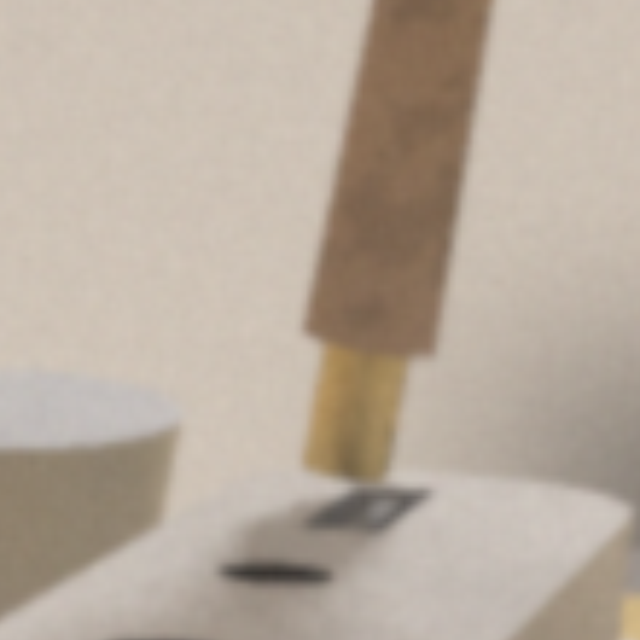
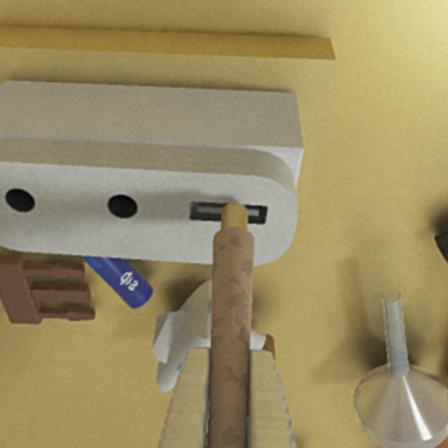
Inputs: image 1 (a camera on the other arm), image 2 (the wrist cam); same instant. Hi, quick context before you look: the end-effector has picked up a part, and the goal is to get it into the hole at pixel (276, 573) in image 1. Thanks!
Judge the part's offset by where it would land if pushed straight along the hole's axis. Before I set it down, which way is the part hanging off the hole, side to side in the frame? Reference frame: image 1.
Right

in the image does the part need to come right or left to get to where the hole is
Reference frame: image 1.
left

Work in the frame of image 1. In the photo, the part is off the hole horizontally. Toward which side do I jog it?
The left side

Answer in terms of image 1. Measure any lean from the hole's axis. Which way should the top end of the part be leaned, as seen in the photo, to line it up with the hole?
Left

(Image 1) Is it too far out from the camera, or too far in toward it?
Too far out from the camera, 29.5 mm.

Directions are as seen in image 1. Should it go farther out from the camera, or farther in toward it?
Farther in toward the camera, 29.5 mm.

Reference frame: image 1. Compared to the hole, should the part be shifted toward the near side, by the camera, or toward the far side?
Toward the near side, 29.5 mm.

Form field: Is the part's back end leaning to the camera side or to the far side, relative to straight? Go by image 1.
The back end leans 2° to the camera side.

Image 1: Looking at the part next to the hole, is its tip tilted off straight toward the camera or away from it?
Its tip is tilted off away from the camera.

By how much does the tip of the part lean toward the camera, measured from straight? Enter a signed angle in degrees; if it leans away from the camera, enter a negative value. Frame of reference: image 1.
-2°
